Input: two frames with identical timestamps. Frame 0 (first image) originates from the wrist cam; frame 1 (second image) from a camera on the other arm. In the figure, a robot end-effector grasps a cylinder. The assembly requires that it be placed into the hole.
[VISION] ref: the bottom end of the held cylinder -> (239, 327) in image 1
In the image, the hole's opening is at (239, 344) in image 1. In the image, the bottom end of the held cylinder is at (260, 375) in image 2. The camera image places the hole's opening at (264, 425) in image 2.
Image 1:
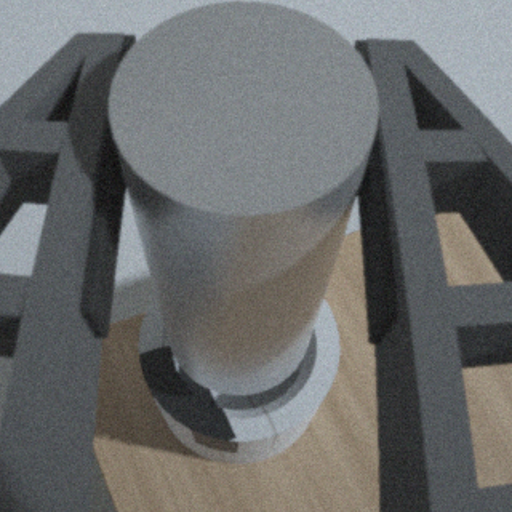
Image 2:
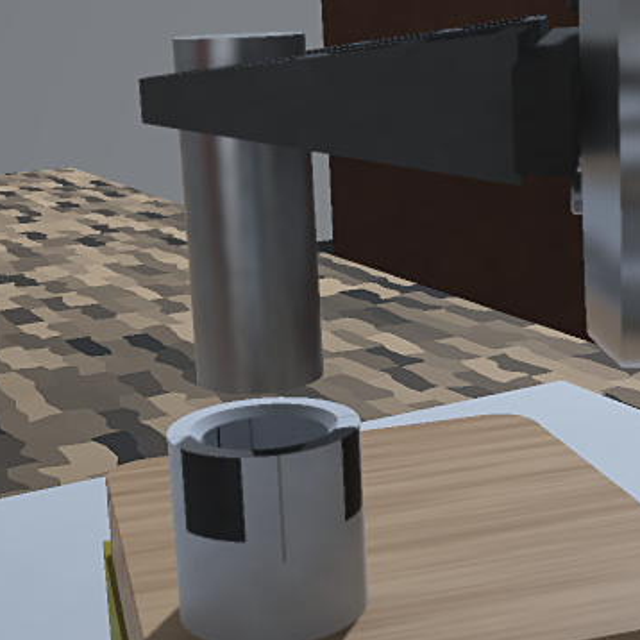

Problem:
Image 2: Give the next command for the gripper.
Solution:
It's lined up and straight, so slide it straight in.
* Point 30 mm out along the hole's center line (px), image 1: (241, 249)
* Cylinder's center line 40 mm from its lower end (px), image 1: (242, 143)
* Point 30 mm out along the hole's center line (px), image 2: (251, 206)
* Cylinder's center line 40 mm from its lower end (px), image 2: (241, 77)
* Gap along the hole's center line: 7.0 mm
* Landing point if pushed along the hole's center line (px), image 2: (263, 425)
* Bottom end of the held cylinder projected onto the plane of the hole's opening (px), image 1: (238, 344)

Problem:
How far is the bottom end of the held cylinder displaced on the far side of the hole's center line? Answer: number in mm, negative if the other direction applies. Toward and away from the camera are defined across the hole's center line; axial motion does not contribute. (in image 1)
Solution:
0.0
